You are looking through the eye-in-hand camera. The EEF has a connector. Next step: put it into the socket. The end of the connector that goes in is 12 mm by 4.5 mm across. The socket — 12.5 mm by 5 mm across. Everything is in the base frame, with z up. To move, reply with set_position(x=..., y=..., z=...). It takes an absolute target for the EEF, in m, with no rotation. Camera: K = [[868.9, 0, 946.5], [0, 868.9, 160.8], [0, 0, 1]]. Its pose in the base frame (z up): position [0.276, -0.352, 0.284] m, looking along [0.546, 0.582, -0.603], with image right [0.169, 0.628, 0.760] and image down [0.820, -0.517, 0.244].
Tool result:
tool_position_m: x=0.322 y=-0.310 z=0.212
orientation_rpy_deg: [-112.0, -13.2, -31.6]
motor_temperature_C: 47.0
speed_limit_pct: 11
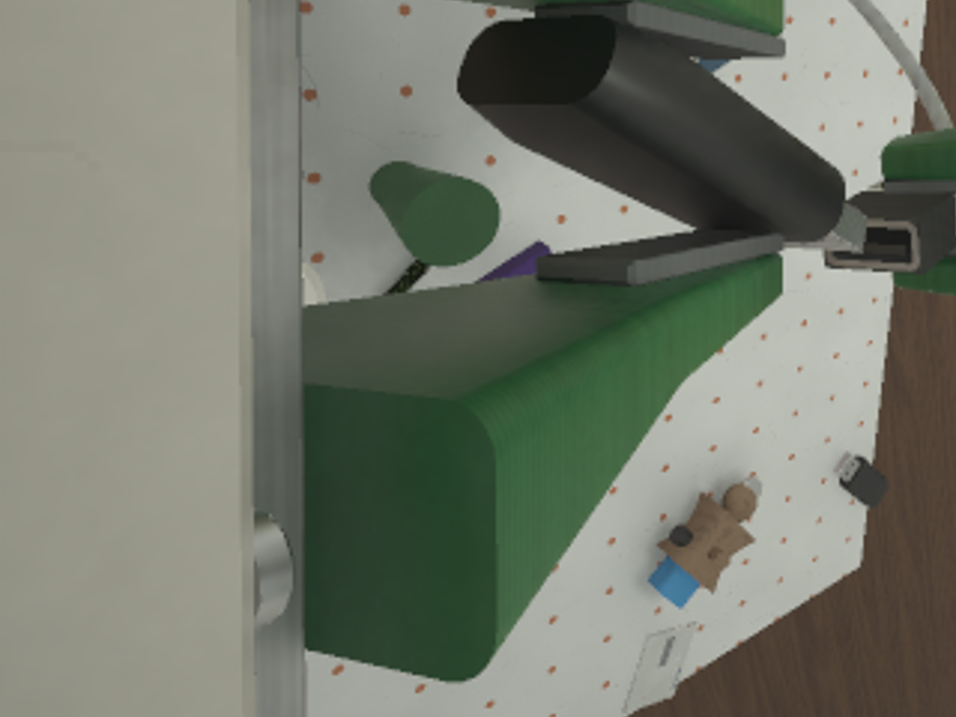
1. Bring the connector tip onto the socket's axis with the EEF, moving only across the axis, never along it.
set_position(x=0.327, y=-0.312, z=0.213)
